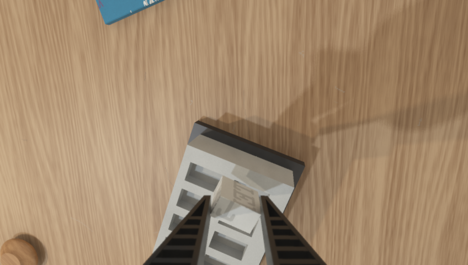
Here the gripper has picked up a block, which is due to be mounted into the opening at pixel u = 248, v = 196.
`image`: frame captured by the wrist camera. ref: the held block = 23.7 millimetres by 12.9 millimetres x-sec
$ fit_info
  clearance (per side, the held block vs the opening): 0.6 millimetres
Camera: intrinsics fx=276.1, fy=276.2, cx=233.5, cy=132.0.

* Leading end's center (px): x=235, y=192
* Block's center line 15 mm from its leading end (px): x=235, y=205
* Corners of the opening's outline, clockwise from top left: x=234, y=179, x=270, y=194, x=262, y=212, x=227, y=198
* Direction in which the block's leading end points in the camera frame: [0.01, -0.27, 0.96]
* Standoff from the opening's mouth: 14 mm
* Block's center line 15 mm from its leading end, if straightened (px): x=231, y=203
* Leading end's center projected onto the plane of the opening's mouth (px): x=239, y=182
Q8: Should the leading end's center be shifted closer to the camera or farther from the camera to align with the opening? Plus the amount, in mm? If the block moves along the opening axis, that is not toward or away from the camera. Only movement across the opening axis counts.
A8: 7 mm farther
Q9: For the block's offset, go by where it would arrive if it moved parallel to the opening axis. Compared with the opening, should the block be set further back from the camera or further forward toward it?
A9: Further back
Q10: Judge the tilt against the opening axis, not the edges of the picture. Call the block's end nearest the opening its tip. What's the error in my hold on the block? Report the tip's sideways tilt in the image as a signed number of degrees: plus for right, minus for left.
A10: -9°
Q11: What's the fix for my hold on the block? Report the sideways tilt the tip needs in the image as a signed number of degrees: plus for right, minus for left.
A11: 9°
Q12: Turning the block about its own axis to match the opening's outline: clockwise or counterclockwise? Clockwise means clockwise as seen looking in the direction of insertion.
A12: Counterclockwise
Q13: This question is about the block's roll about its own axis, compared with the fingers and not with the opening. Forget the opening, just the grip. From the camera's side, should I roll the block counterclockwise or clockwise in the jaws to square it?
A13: counterclockwise
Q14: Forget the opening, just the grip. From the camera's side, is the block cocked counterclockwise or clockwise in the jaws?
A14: clockwise
